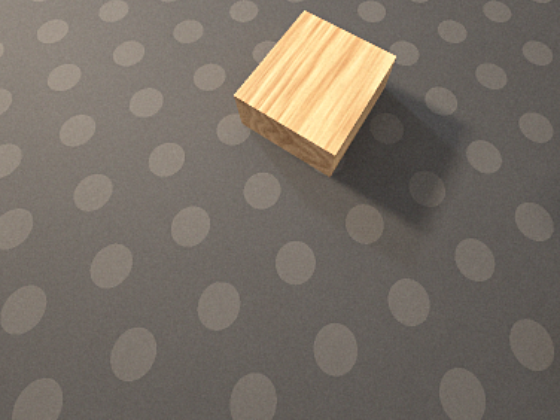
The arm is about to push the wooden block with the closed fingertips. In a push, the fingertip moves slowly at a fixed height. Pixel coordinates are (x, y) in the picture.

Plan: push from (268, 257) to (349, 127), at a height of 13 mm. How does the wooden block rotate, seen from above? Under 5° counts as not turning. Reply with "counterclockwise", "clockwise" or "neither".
counterclockwise
